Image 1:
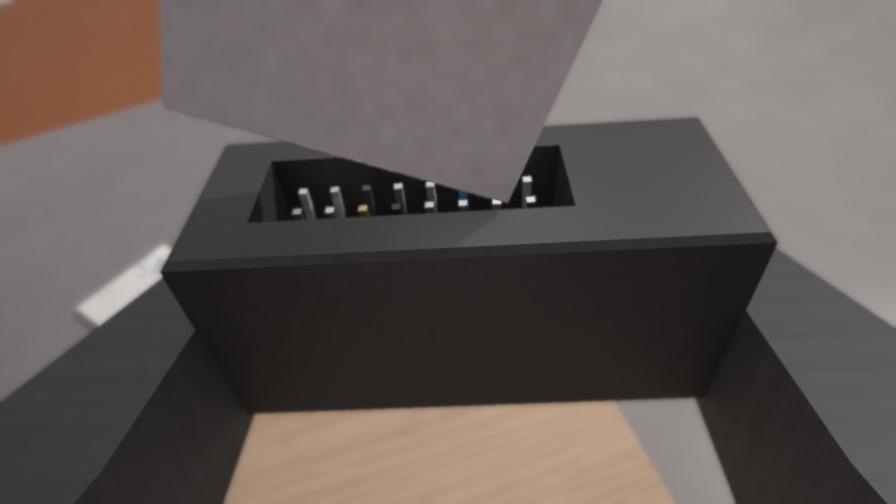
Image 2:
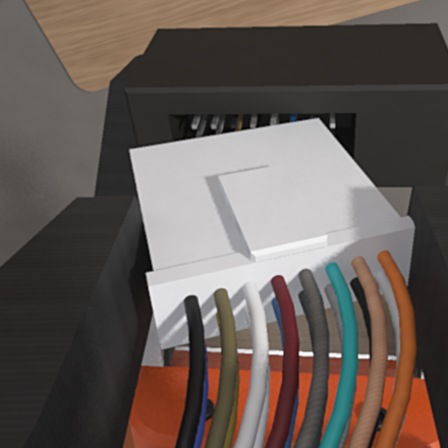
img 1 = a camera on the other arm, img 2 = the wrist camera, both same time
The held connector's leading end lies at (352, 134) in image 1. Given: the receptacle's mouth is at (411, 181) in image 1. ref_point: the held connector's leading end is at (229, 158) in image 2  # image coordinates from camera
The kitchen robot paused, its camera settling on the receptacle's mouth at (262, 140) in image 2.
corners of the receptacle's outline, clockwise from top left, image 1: (271, 161), (559, 144), (575, 206), (246, 223)
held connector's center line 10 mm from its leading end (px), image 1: (379, 16)
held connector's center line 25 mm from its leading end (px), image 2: (283, 270)
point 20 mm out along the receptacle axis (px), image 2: (249, 229)
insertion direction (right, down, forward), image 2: [0.07, -0.62, 0.78]
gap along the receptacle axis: 5.1 mm
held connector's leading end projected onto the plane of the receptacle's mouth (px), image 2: (233, 139)
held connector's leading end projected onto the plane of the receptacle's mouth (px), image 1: (363, 183)

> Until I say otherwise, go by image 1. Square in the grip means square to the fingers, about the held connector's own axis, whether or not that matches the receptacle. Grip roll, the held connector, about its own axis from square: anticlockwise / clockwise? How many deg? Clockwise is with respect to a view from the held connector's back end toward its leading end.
clockwise, 1.4°

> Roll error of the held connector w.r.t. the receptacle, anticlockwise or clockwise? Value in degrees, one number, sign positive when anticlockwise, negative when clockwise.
-1.9

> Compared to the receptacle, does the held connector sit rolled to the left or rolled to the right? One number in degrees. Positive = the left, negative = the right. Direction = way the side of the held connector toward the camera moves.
1.9

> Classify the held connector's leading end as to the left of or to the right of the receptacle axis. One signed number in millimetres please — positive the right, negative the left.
-4.3

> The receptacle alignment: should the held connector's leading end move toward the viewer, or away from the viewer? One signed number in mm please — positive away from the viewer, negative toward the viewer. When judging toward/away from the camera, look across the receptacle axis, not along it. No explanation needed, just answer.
-1.0

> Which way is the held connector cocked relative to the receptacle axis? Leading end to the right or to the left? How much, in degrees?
left, 21.4°

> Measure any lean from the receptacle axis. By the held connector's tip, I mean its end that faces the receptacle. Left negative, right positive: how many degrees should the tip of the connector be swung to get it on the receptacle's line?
21.4°
